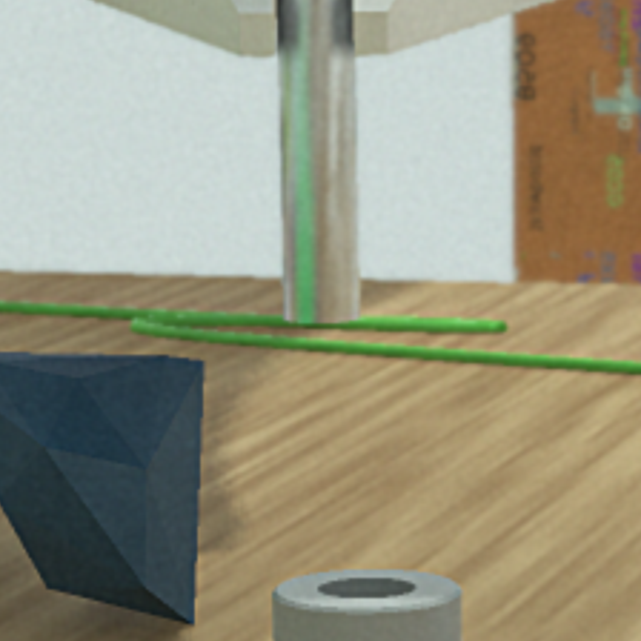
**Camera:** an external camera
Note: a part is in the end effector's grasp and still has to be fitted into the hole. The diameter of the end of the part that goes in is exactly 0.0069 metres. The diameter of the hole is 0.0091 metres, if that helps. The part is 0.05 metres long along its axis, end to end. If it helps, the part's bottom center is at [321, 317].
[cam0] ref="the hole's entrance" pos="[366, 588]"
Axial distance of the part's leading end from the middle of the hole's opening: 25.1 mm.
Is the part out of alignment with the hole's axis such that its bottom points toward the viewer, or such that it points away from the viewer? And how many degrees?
1 degree away
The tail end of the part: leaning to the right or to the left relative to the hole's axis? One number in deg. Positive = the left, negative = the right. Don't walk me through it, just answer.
0
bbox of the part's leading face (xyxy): [283, 311, 360, 323]
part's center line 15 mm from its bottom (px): [318, 150]
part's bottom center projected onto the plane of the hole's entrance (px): [327, 590]
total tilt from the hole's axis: 1 degree
